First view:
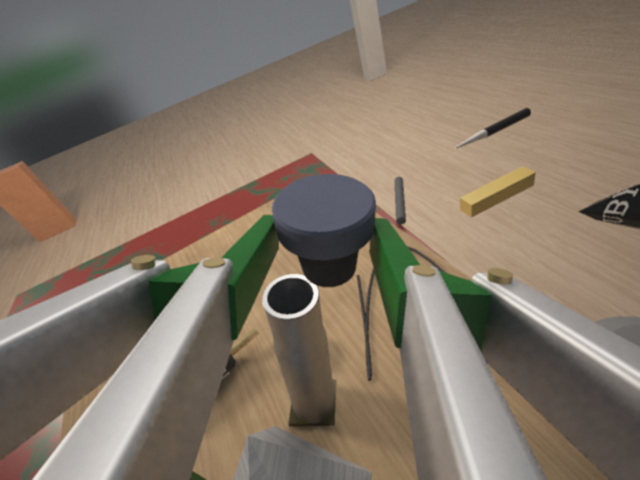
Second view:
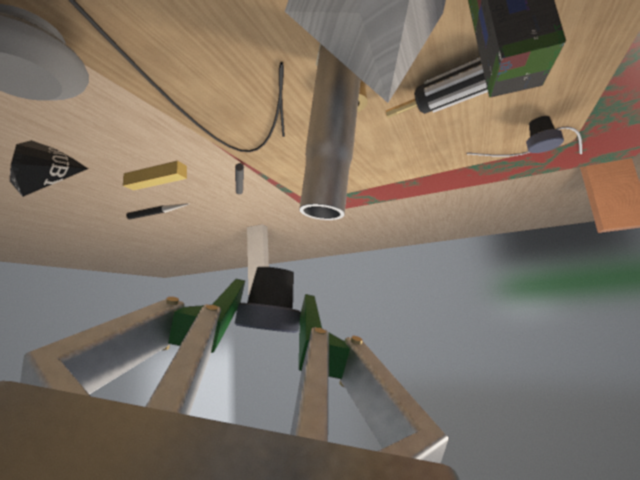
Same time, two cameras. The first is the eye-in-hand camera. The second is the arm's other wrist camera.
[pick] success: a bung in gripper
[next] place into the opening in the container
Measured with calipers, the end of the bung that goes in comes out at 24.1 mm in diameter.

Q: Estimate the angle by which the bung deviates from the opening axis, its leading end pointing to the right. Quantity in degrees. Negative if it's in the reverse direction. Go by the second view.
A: 0

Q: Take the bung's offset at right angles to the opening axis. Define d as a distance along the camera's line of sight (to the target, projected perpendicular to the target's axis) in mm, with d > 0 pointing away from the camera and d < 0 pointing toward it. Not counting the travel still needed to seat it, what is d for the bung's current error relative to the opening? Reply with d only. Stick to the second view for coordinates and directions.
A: -23.9

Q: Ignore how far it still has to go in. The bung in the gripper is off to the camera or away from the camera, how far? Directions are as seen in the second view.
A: To the camera, 23.9 mm.

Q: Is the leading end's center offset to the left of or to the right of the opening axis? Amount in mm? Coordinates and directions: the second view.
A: 22.8 mm left

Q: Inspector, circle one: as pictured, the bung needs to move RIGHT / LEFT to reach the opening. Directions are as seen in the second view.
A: Right
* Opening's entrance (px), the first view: (290, 295)
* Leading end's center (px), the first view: (329, 266)
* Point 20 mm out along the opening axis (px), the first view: (284, 268)
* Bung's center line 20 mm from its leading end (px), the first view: (325, 226)
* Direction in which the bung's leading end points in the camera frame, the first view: [0.09, 0.76, 0.65]
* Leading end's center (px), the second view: (275, 270)
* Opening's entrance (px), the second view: (321, 212)
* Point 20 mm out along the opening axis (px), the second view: (318, 242)
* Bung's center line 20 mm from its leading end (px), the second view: (269, 307)
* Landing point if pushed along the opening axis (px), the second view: (286, 194)
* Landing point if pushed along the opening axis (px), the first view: (335, 332)
